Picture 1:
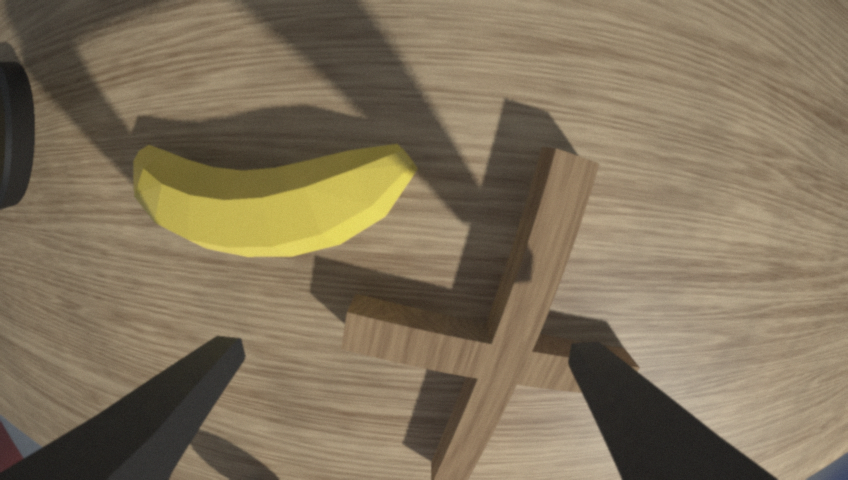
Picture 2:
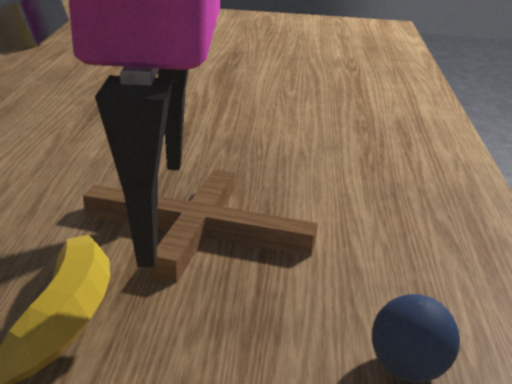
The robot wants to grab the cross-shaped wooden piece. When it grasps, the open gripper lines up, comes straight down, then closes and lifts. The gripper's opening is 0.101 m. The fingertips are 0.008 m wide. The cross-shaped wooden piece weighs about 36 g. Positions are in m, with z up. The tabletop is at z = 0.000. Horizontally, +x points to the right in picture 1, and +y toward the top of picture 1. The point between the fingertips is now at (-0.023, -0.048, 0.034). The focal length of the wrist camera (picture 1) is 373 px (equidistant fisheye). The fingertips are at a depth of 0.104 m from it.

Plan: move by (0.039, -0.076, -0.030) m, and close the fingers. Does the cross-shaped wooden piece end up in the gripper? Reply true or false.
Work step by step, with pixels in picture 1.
Open fingertips: (386, 450) and (593, 439)
Their height above the table: 0.004 m
Way in: clear.
The fingers overlap it by 0.011 m from their tips.
Width at the pads: 0.015 m
Once gripped, the pads press on it head-on.
Weight: about 36 g
Center of mass: (501, 354), 0.060 m horizontally from the middle of where it's gripped
The pads can hold that.
Answer: true

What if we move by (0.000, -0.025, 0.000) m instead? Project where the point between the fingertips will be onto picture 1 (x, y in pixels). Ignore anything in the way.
(404, 418)

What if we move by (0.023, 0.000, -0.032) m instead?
(469, 307)

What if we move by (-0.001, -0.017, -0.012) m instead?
(403, 377)

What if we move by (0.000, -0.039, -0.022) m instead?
(408, 405)

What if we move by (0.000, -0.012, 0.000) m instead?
(402, 389)
